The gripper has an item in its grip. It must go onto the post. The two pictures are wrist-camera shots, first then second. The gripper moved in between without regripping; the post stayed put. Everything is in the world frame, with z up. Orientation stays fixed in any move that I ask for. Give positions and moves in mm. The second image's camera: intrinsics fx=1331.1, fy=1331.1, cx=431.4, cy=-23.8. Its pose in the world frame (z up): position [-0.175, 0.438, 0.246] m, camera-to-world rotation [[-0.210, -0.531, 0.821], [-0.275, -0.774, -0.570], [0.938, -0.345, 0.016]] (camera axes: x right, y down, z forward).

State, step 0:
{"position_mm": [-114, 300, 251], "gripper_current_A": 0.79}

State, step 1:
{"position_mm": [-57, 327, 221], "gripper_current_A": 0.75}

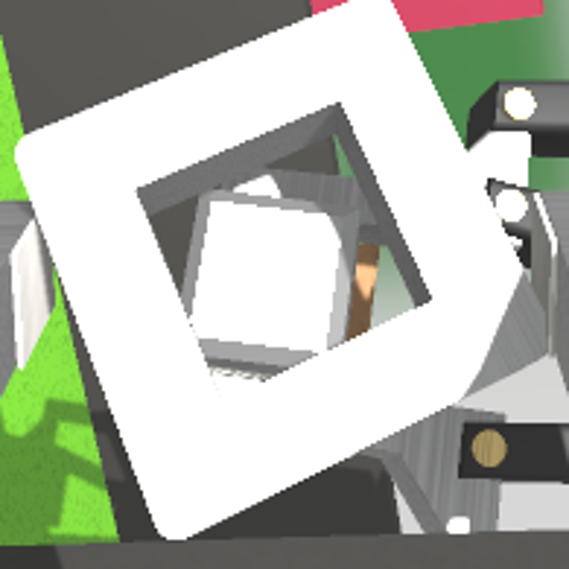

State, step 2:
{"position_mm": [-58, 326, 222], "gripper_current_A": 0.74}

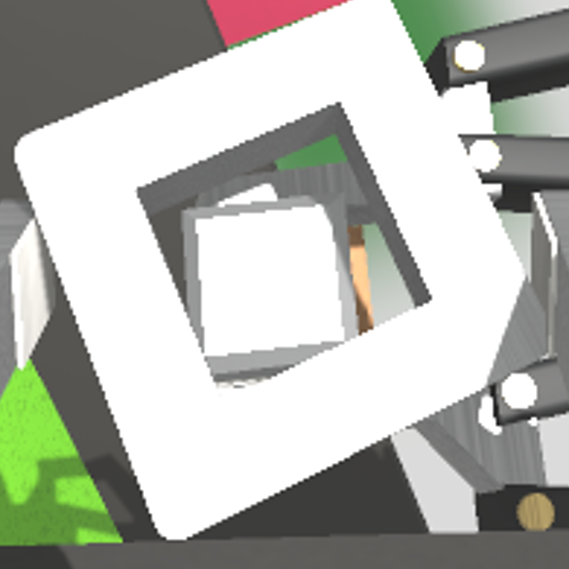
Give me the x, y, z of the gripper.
[-58, 326, 222]
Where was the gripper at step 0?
[-114, 300, 251]
